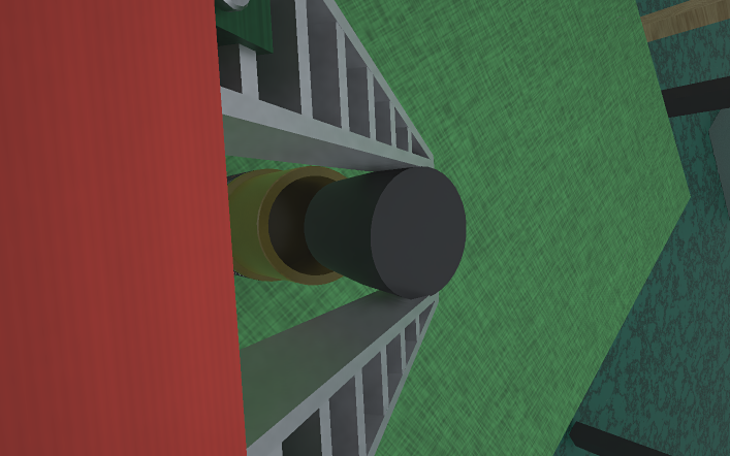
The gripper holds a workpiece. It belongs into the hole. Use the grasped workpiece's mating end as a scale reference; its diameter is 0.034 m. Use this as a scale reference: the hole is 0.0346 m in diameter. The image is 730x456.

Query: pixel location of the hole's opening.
(318, 225)
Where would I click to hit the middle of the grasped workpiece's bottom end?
(345, 226)
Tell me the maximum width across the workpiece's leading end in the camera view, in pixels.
91
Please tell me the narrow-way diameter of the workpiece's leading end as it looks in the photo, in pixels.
76
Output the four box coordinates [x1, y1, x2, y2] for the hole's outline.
[268, 175, 361, 275]
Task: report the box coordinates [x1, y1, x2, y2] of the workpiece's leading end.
[304, 180, 380, 271]
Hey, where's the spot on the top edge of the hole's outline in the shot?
(318, 175)
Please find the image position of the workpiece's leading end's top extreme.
(347, 180)
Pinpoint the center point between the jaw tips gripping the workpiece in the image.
(409, 229)
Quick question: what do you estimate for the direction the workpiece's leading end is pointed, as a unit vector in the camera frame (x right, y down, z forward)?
[-0.76, -0.07, 0.65]
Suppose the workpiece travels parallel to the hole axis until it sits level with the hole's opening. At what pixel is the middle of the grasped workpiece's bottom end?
(319, 225)
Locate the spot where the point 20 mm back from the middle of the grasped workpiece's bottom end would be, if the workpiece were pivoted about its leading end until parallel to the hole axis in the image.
(380, 226)
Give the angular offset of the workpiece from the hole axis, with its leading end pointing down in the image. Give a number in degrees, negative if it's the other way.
-3
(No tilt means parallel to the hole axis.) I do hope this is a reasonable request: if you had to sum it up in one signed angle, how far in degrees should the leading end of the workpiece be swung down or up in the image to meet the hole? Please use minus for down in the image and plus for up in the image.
-3°
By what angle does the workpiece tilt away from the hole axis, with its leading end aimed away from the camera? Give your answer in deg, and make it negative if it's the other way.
-6
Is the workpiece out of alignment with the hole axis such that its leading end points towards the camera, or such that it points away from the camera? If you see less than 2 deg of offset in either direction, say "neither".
towards
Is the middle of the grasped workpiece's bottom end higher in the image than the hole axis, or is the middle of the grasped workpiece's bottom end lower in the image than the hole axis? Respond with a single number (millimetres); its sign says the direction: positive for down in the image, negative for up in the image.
0.0
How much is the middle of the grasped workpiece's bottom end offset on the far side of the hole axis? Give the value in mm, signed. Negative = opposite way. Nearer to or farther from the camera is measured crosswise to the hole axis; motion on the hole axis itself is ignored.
0.3
